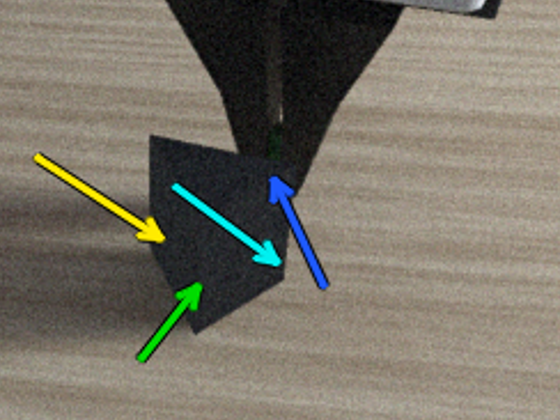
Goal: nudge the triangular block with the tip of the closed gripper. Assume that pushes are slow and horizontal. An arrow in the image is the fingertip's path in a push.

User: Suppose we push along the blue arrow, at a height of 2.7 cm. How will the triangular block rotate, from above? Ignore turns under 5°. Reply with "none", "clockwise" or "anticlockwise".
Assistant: anticlockwise

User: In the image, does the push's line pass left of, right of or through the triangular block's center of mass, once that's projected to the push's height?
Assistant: Right of it

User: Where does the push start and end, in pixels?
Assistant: From (323, 285) to (274, 179)
